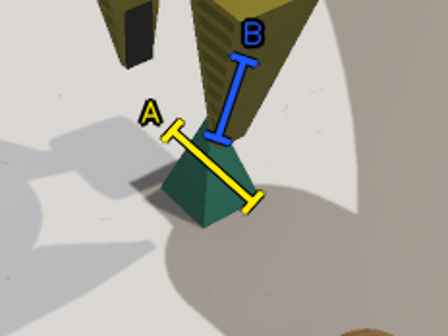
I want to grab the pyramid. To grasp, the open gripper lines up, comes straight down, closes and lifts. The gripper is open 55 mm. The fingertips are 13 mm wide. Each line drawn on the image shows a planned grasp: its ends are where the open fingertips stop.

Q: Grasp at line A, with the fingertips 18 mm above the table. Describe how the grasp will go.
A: It's held firmly, and lifts cleanly.
